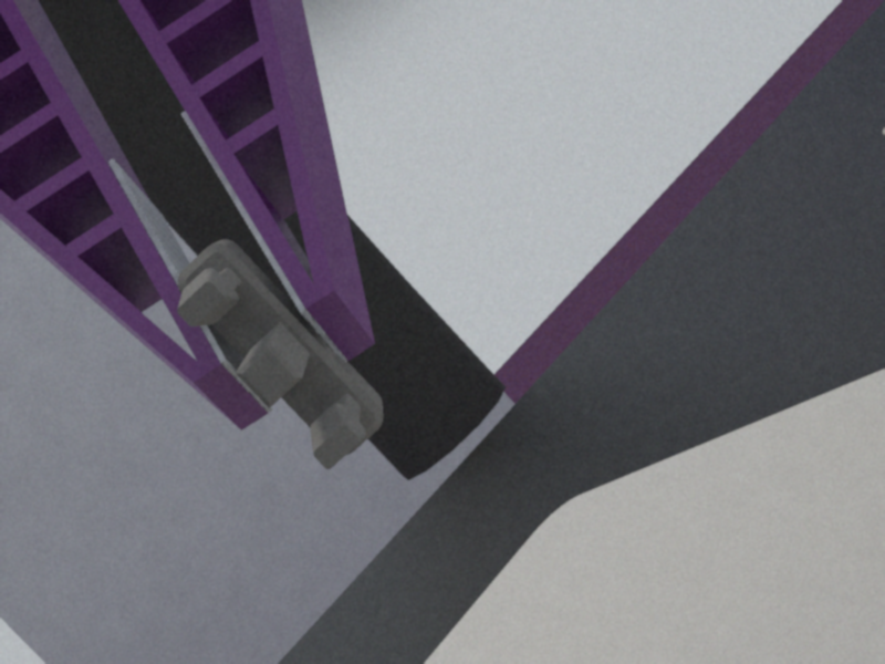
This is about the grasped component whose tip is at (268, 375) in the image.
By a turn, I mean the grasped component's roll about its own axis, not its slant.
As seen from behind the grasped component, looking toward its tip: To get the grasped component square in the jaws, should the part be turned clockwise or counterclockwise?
Counterclockwise

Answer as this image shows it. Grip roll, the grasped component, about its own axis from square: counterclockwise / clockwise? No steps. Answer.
Counterclockwise

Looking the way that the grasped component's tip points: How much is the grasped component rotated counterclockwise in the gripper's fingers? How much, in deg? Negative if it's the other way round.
-10

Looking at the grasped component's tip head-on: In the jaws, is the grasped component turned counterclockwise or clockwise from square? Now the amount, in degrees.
Counterclockwise, 10°
